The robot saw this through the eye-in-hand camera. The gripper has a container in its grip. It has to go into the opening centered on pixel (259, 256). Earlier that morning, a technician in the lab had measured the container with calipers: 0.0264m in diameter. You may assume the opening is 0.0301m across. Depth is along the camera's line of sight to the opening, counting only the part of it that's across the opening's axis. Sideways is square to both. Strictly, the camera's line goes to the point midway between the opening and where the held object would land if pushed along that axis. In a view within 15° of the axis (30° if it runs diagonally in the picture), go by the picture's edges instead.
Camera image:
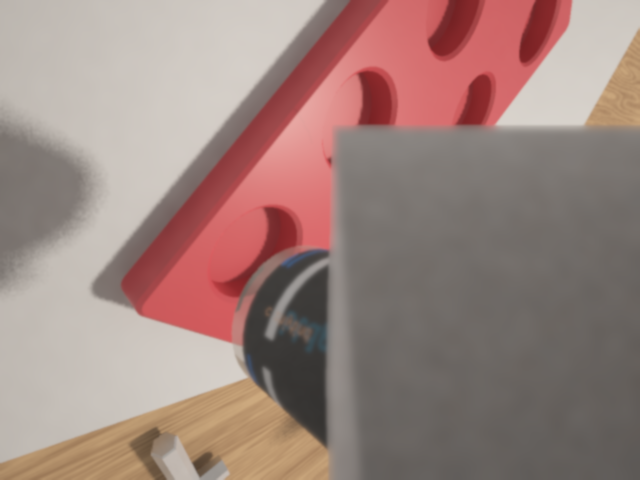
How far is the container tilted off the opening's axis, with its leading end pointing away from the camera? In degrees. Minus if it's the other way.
18.3
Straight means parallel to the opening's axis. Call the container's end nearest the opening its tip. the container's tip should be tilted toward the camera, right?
yes
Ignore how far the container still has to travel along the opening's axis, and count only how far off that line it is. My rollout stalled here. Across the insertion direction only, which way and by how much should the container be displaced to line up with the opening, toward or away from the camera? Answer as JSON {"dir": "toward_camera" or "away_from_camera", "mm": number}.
{"dir": "away_from_camera", "mm": 21.8}
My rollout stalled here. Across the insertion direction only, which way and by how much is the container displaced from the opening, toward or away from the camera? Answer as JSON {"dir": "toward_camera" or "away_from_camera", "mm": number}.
{"dir": "toward_camera", "mm": 21.8}
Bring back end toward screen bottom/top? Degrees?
Toward screen bottom, 10.2°
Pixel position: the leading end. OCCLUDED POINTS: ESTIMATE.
[293, 314]
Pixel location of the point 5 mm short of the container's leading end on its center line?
[309, 322]
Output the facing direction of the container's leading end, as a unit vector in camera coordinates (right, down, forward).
[-0.62, -0.15, 0.77]
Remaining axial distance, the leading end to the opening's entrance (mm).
35.5 mm
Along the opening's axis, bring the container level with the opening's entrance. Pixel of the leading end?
[201, 229]
